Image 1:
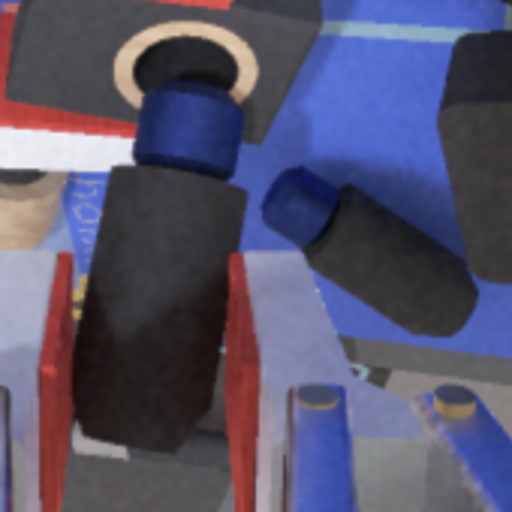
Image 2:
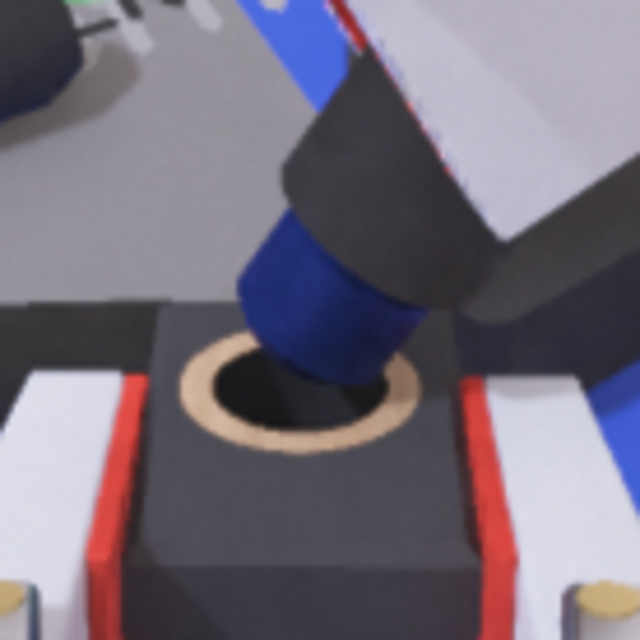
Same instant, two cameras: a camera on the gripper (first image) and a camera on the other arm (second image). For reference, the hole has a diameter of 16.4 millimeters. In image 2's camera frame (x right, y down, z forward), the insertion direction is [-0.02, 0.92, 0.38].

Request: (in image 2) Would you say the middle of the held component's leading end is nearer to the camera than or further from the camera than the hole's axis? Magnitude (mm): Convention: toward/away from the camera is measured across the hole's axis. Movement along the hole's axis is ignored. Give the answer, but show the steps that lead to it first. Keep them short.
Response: Image 2: tip at (296, 342), hole at (300, 385)
Image 1: tip at (196, 90), hole at (185, 72)
Let g be the gap along the axis, d the offset away from image 2's camera, and s the offset to the right in image 2
s ≈ -0.4 mm
In image 2 it looks 4.0 mm out along the axis: 0.86 g + 0.51 d = 4.0
In image 1 it looks 1.7 mm across the axis (right is positive): 0.96 d - 0.28 s = 1.7
Solving: g = 3.7 mm, d = 1.7 mm
So: further, 1.7 mm
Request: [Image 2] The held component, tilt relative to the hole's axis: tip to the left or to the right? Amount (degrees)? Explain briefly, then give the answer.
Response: Tip at (296, 342)
20 mm back along its center line: (416, 179)
If it were straight, that would be at (298, 142)
The difference has a component of 118.8 px to the right
At about 11.38 px/mm, that's 118.8 / 11.38 = 10.4 mm
Its rear end leans asin(10.4 / 20) = 31° that way, so its tip points to the left
So: left, 31 degrees
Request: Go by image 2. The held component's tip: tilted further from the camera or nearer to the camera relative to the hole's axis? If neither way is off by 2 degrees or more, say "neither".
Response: further
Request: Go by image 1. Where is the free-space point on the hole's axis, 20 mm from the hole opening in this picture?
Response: (187, 175)
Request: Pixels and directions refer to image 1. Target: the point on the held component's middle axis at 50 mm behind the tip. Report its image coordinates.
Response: (132, 430)
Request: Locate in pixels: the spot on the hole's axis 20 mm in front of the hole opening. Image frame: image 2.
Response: (302, 188)
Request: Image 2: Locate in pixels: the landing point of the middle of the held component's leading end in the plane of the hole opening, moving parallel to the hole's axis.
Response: (296, 376)
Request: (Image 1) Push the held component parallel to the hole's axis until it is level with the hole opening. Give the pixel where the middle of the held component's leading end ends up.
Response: (196, 73)
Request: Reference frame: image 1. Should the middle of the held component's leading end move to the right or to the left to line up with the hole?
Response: left
